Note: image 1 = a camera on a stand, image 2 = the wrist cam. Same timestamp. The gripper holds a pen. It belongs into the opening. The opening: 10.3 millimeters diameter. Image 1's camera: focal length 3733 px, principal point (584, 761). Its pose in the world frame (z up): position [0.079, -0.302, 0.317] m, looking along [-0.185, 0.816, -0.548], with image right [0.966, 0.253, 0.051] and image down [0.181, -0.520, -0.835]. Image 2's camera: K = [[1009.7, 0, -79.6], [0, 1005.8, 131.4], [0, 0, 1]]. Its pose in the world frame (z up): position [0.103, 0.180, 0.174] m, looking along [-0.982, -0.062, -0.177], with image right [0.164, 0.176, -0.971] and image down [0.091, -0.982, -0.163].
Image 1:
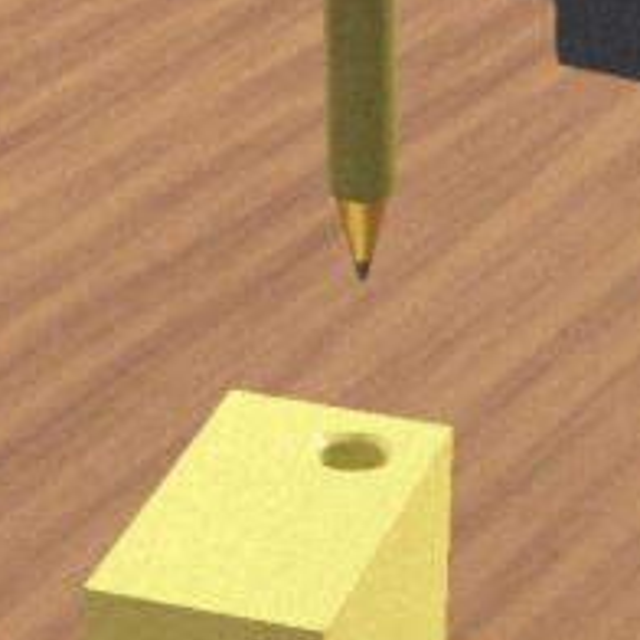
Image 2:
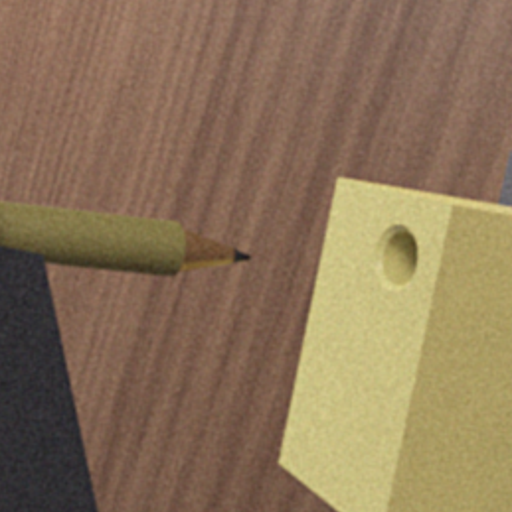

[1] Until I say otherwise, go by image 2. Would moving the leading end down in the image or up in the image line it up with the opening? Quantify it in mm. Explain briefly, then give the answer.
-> Leading end at (249, 257), opening at (395, 257)
Gap along the axis ≈ 29.9 mm
Pushed straight in, it lands at (398, 280)
Its miss has a component of 22.5 px down in the image
Scale that way ≈ 5.42 px/mm
Offset = 22.5 / 5.42 = 4.2 mm
Answer: Up, 4.2 mm

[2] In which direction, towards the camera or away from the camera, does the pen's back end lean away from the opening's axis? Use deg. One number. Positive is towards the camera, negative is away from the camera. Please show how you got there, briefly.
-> Leading end at (249, 257)
30 mm back along its center line: (88, 239)
If it were straight, that would be at (90, 233)
The difference has a component of 1.3 px away from the camera
At about 2.06 px/mm, that's 1.3 / 2.06 = 0.6 mm
Its back end leans asin(0.6 / 30) = 1° that way, so its leading end points towards the camera
Answer: -1

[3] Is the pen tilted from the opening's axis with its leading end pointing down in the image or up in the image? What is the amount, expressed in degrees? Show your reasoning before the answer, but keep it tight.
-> Leading end at (249, 257)
30 mm back along its center line: (88, 239)
If it were straight, that would be at (90, 233)
The difference has a component of 6.9 px down in the image
At about 5.78 px/mm, that's 6.9 / 5.78 = 1.2 mm
Its back end leans asin(1.2 / 30) = 2° that way, so its leading end points up in the image
Answer: Up, 2°

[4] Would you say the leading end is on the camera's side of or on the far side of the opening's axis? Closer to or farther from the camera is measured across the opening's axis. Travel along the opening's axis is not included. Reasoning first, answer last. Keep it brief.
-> Image 2: leading end at (249, 257), opening at (395, 257)
Image 1: leading end at (362, 279), opening at (352, 451)
Let g be the gap along the axis, d the offset away from image 2's camera, and s the offset downward in image 2
s ≈ 4.1 mm
In image 2 it looks 23.2 mm out along the axis: 0.81 g + 0.59 d - 0.01 s = 23.2
In image 1 it looks 0.9 mm across the axis (right is positive): -0.99 d - 0.17 s = 0.9
Solving: g = 29.9 mm, d = -1.6 mm
Answer: Camera's side
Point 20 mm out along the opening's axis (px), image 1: (355, 328)
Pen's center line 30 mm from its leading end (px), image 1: (360, 83)
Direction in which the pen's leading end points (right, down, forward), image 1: [-0.03, 0.82, 0.58]
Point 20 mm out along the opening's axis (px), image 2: (297, 241)
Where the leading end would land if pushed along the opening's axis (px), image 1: (358, 465)

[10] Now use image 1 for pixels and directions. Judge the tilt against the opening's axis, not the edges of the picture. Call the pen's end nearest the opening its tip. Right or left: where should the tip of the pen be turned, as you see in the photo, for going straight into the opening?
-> left

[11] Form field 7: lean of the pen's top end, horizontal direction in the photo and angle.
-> Left, 2°
